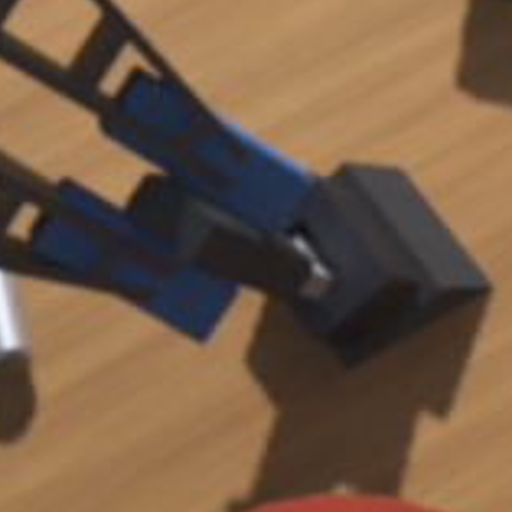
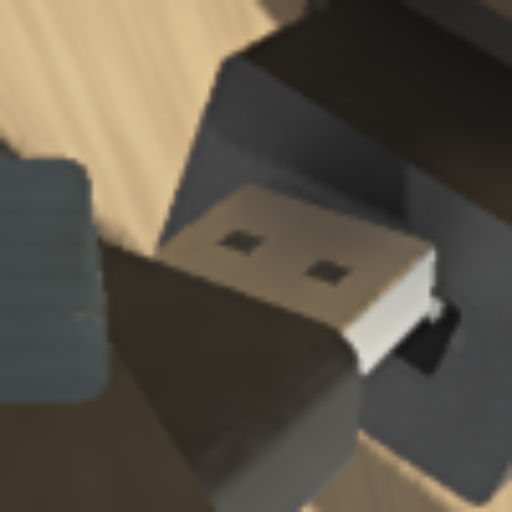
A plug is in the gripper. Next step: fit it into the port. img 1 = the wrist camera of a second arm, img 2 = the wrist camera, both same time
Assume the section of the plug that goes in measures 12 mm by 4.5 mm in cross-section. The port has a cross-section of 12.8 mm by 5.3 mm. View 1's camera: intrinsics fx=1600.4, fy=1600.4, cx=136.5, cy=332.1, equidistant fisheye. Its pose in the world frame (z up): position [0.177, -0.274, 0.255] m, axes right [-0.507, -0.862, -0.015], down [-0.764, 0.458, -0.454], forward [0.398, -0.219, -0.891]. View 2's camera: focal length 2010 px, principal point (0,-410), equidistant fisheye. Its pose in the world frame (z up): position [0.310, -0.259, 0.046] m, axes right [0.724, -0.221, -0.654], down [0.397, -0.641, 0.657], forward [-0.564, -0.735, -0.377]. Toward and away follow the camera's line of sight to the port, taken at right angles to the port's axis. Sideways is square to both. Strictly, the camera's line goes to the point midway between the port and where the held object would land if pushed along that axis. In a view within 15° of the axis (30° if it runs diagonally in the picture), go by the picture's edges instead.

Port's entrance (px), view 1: (311,254)
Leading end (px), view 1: (301,270)
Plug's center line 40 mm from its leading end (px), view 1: (183,221)
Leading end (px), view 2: (337,245)
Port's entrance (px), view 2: (356,284)
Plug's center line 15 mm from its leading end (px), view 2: (181,377)
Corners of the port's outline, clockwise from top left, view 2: (279,189), (465,310), (432,379), (253,258)
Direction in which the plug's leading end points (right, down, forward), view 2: [0.63, -0.19, 0.75]
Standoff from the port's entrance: 1 mm
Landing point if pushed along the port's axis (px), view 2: (350,235)
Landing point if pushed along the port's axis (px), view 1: (304,271)
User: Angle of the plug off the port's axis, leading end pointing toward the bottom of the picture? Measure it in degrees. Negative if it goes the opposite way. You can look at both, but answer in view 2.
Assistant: -3
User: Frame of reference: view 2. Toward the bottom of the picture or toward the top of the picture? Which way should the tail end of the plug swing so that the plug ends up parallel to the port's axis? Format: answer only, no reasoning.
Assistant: Up
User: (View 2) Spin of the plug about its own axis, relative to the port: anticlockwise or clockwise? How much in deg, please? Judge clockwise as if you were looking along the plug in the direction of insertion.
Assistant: Anticlockwise, 16 deg
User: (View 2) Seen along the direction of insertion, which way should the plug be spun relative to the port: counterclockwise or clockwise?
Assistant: It should be spun clockwise.
